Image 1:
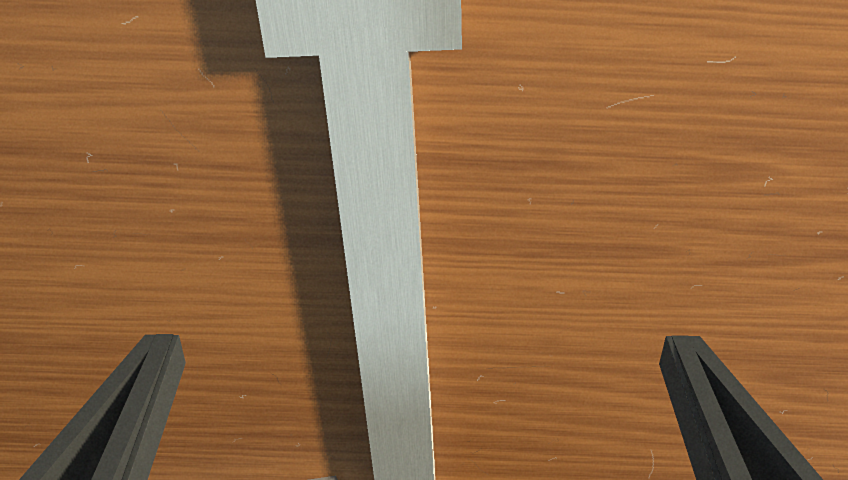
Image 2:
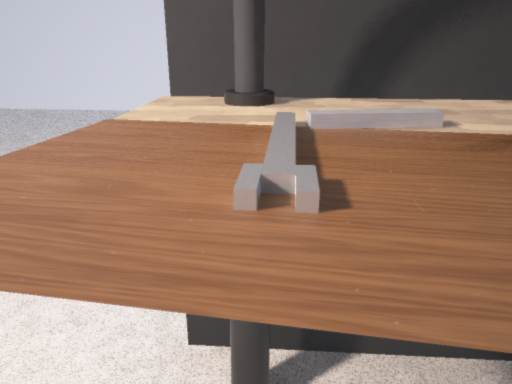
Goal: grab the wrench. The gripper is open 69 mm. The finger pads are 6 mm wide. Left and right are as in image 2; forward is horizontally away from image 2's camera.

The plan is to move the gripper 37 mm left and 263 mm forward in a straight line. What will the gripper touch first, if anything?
Nothing
